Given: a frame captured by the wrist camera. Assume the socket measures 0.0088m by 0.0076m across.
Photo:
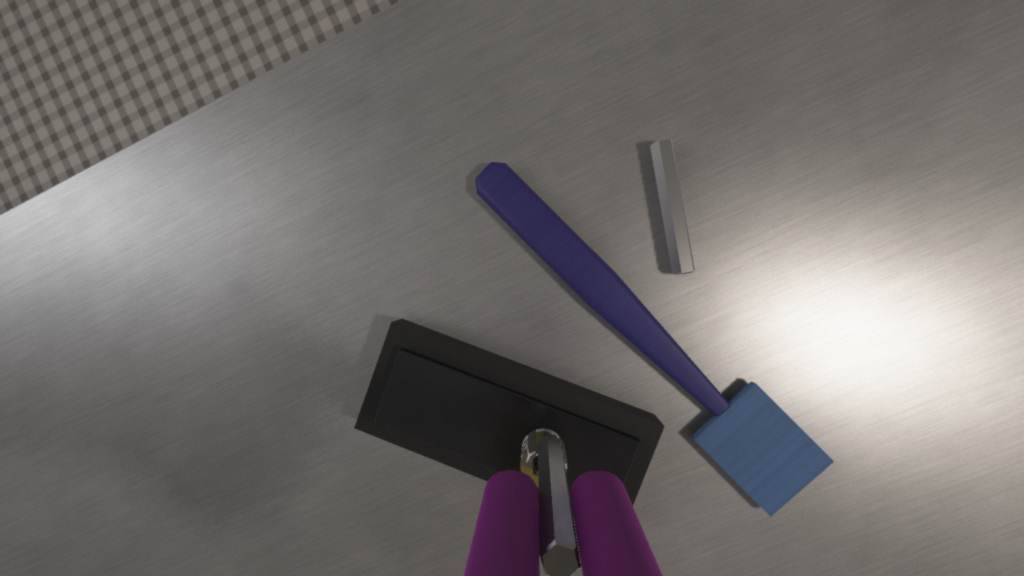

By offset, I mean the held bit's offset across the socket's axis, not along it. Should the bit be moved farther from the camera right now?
Yes
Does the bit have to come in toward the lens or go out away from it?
out
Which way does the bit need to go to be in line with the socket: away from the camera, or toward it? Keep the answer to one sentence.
It needs to go away from the camera.
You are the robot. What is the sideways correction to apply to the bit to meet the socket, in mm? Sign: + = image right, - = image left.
-2.4 mm
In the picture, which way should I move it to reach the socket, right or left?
left
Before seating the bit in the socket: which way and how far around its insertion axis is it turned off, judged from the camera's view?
counterclockwise 5°
